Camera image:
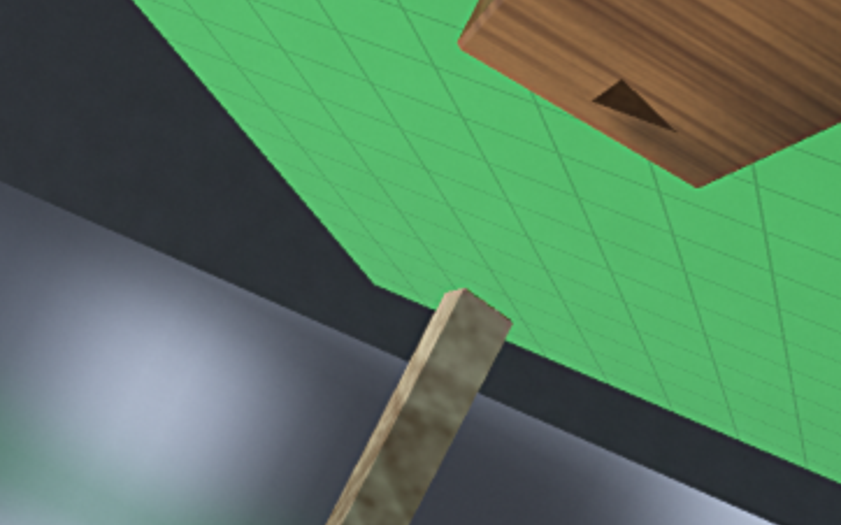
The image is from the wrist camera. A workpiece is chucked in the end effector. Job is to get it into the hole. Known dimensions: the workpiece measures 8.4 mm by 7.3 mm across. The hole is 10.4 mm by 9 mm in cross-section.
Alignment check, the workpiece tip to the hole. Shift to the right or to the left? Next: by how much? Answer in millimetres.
right, 5.2 mm
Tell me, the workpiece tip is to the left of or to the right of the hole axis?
left
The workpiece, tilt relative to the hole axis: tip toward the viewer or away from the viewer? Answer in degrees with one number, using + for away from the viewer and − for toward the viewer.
-2
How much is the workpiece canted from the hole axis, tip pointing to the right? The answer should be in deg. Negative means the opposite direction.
0
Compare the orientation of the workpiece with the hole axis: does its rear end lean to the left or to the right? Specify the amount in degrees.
0 degrees
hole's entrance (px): (630, 104)
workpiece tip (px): (475, 299)
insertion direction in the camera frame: [0.45, -0.89, -0.01]
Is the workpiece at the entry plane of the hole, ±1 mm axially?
no
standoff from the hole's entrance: 25.4 mm
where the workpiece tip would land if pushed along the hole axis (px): (585, 84)
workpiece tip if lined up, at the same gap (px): (519, 321)
